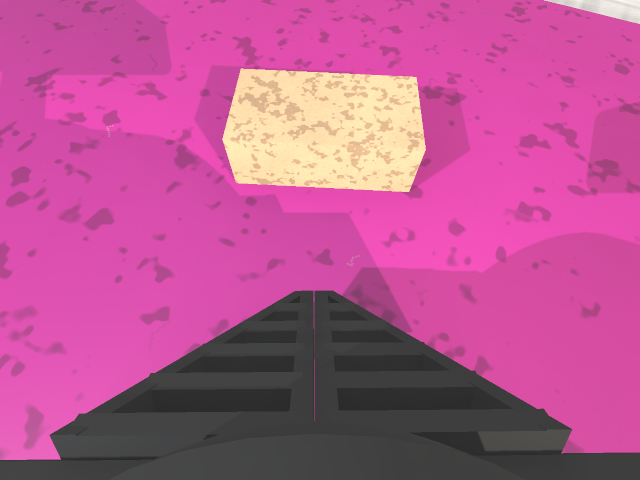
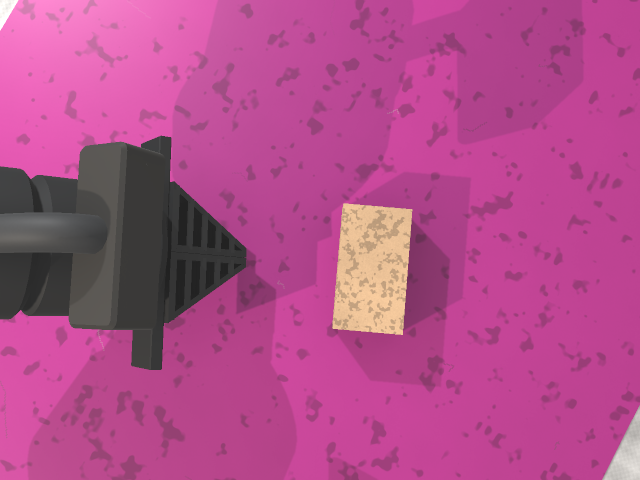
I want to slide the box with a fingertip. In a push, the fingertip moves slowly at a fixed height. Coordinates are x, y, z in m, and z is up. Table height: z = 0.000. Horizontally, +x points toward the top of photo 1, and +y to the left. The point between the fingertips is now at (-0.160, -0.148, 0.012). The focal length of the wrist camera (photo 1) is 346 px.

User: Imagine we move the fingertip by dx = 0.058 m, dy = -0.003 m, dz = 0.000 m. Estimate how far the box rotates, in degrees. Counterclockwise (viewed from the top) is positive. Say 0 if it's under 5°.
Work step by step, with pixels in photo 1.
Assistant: The push goes from (314, 313) to (325, 143).
In photo 1, it goes mostly up.
The center of mass is at (325, 130).
The push's line passes through the center of mass.
Pushing up, through the center of mass, slides it with almost no turn.
Answer: 0

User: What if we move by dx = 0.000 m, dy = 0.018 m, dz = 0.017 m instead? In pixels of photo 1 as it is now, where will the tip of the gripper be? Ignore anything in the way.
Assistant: (229, 288)

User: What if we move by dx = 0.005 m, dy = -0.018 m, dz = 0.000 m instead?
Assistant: (384, 296)

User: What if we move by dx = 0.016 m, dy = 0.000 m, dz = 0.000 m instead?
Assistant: (314, 258)

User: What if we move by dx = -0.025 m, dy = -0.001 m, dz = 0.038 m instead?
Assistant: (324, 424)
